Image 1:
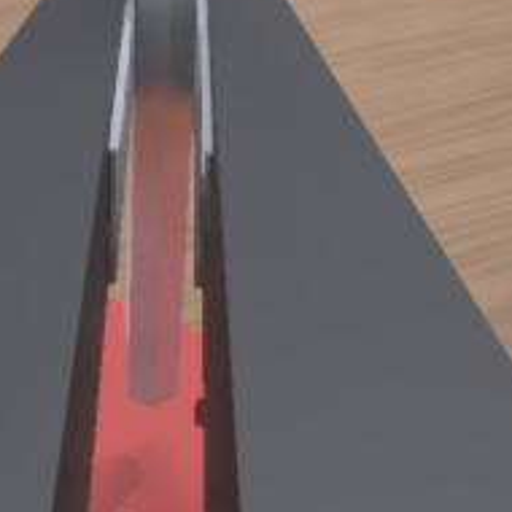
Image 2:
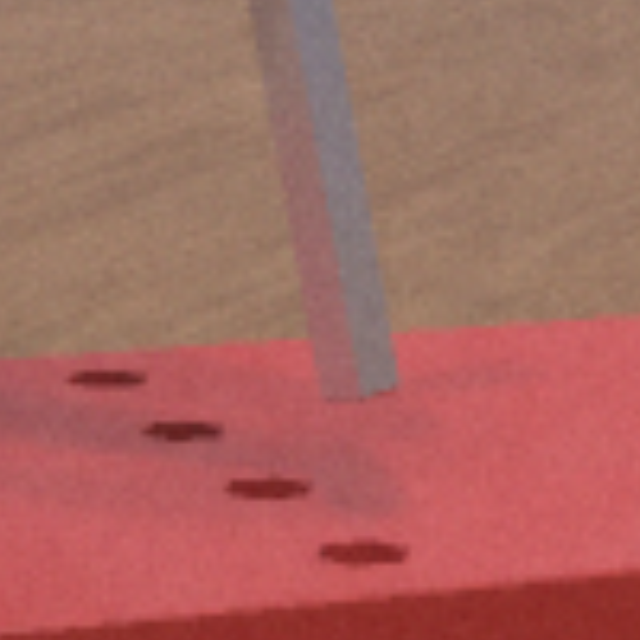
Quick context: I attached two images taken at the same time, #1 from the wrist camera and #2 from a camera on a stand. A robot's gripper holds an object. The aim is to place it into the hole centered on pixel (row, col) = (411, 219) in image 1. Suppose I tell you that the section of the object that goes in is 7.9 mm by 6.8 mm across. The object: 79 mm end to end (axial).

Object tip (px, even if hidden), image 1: (150, 386)
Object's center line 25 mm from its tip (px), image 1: (156, 242)
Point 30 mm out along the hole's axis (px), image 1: (199, 236)
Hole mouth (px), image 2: (362, 553)
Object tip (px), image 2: (360, 391)
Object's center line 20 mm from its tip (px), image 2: (320, 165)
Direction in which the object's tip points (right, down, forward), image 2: [0.13, 0.93, 0.36]
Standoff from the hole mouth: 11.6 mm
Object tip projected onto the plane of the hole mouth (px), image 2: (361, 521)
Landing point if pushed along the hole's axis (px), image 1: (160, 452)
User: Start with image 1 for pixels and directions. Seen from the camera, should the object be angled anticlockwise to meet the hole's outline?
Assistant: No
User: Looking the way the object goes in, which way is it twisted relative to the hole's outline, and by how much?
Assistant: Counterclockwise, 12°
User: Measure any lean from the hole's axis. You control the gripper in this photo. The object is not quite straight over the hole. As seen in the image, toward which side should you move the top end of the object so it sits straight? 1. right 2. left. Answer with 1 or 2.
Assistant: 2
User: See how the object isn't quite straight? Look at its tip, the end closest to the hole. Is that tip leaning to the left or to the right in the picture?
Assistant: Left
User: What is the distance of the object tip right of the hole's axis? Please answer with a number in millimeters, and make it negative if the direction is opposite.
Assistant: -9.2
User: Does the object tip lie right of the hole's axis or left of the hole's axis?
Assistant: Left
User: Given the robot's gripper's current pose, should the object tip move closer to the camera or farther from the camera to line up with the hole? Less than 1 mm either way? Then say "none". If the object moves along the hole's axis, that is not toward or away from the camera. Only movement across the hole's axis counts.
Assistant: Farther
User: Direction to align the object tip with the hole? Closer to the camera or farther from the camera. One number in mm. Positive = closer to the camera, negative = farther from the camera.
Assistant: -5.6
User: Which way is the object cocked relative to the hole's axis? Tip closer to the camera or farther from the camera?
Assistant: Farther
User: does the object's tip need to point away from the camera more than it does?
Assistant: no
